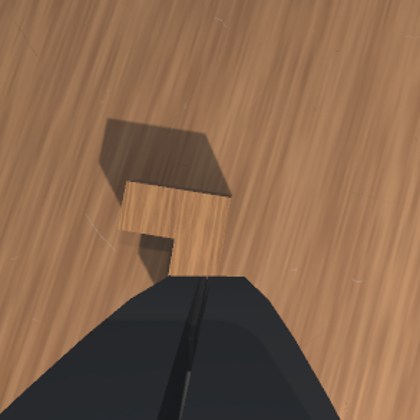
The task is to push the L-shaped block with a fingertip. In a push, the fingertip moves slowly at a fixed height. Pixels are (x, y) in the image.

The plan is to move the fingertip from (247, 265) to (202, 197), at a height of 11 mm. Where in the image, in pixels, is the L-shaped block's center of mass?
(185, 241)

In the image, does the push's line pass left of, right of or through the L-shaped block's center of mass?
Right of it

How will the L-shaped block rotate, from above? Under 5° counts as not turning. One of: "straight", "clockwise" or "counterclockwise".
counterclockwise
